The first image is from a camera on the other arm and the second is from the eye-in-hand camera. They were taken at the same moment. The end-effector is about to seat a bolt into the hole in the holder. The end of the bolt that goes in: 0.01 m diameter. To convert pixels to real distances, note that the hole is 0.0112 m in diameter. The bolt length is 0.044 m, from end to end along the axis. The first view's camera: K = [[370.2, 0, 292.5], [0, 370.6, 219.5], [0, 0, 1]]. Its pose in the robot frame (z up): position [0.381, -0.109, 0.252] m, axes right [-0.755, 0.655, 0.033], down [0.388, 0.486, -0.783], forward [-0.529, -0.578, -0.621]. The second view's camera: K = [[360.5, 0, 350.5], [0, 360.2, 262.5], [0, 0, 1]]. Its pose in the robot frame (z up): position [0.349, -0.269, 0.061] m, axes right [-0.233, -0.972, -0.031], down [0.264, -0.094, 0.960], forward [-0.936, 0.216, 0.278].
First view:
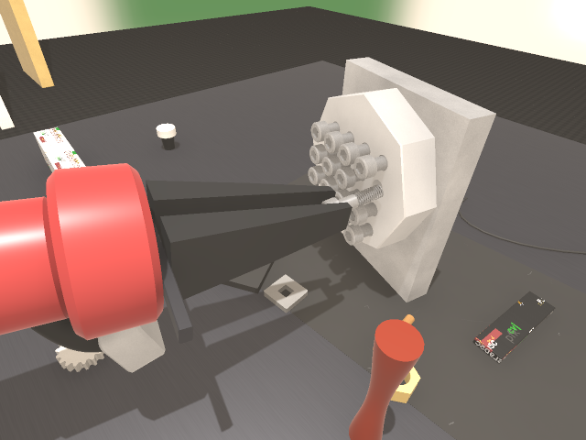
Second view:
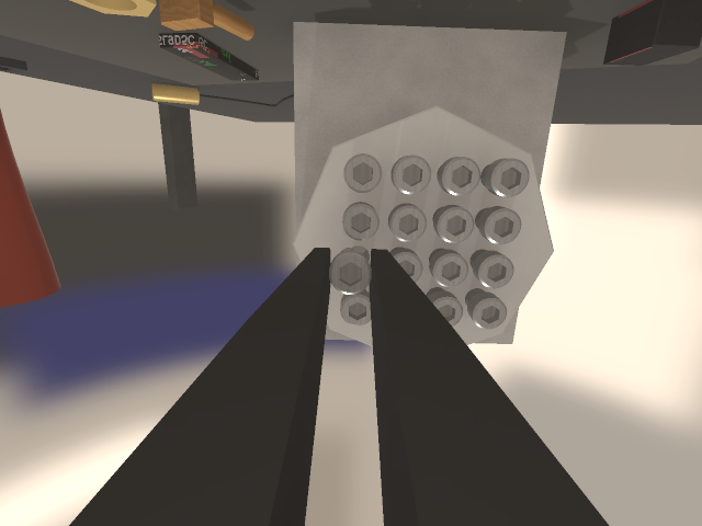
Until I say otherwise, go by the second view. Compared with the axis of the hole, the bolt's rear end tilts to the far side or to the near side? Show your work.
If it were straight, the bolt would be seen about 15° from end-on
It's seen about 8° from end-on
Its rear end leans 15 - 8 = 7° to the near side, so its tip points to the far side
=> Near side

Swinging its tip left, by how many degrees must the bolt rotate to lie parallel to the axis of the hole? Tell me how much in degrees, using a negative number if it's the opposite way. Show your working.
Tip at [348, 257]
30 mm back along its center line: [349, 268]
If it were straight, that would be at [348, 277]
The difference has a component of 1.5 px right
At about 2.53 px/mm, that's 1.5 / 2.53 = 0.6 mm
Its rear end leans asin(0.6 / 30) = 1° that way, so its tip points left
=> -1

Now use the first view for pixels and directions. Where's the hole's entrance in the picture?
[377, 187]

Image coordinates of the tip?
[379, 190]

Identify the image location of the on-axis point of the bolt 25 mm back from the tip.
[349, 202]

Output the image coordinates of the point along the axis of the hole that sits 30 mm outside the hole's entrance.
[342, 196]

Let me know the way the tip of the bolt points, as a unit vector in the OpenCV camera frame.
[0.89, -0.36, 0.28]

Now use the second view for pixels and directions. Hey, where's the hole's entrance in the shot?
[358, 257]

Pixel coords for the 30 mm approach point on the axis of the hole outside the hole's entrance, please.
[359, 276]

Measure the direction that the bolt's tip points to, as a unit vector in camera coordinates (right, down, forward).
[-0.02, -0.15, 0.99]

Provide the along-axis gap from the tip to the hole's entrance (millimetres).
1.8 mm

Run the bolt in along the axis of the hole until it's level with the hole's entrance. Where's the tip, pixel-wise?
[348, 256]

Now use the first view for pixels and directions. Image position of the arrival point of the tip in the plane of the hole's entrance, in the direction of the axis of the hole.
[381, 190]

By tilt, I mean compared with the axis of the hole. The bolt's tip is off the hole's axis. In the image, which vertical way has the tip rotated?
Up
